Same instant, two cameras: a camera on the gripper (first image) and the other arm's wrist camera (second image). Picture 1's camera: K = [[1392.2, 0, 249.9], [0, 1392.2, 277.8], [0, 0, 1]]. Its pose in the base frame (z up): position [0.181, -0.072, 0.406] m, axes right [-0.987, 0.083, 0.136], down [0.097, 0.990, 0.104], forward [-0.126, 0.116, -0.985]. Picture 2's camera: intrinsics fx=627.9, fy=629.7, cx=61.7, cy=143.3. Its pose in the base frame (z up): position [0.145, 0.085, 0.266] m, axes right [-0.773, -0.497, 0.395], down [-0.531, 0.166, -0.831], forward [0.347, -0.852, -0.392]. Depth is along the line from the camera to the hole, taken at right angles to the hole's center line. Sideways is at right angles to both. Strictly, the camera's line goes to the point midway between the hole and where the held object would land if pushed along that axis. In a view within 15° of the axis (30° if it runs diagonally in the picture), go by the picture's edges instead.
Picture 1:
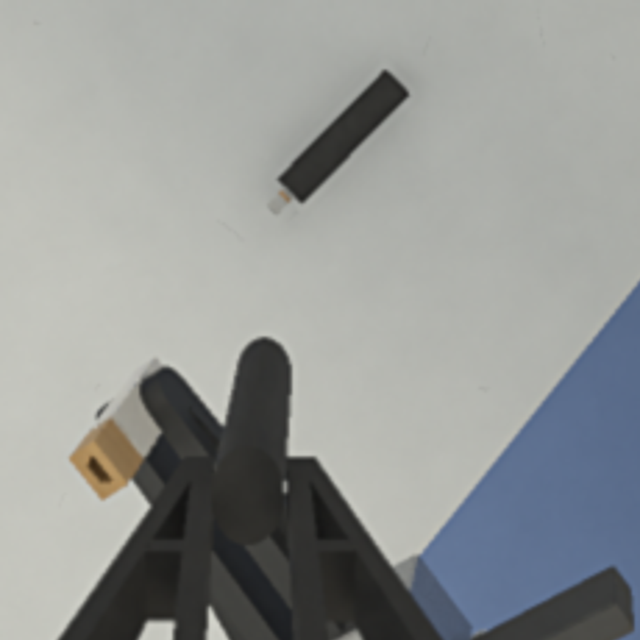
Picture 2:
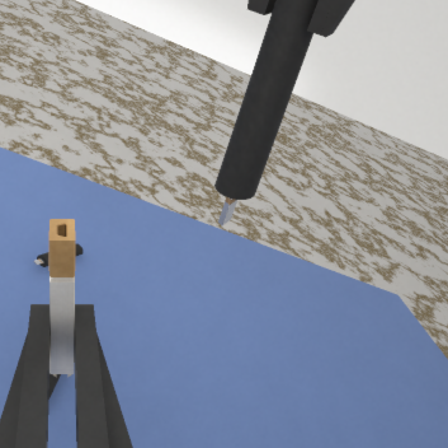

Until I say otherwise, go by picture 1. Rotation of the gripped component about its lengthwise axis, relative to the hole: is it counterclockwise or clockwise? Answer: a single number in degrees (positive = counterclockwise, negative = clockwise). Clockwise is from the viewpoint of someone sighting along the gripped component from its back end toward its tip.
-37
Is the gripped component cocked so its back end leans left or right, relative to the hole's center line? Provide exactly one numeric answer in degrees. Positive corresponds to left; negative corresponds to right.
-4
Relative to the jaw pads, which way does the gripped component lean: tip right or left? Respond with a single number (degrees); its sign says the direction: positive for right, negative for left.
3
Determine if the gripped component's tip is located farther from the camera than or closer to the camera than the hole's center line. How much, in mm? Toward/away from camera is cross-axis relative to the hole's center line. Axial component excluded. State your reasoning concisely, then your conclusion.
Picture 1: tip at [266, 361], hole at [98, 471]
Picture 2: tip at [223, 221], hole at [62, 229]
Let g be the gap along the axis, d the offset away from picture 1's camera, and s the offset to the right in picture 1
s ≈ 12.3 mm
In picture 1 it looks -25.6 mm out along the axis: 0.53 g + 0.85 d - 0.05 s = -25.6
In picture 2 it looks 1.7 mm out along the axis: 0.86 g - 0.2 d - 0.48 s = 1.7
Solving: g = 1.8 mm, d = -30.5 mm
So: closer, 30.5 mm
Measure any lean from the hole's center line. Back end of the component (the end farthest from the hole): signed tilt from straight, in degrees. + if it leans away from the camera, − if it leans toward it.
-11°
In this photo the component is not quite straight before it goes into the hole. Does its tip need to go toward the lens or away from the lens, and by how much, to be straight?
Toward the lens, 11°
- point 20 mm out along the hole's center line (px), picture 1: [52, 536]
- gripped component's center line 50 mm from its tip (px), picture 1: [248, 487]
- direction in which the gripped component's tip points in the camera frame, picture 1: [0.05, -0.20, 0.98]
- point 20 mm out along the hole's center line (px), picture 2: [62, 139]
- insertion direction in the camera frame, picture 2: [0.00, 0.92, 0.40]
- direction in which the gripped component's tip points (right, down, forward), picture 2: [-0.20, 0.90, 0.39]
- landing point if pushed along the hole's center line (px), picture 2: [222, 228]
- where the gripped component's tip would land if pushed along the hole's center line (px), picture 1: [268, 356]
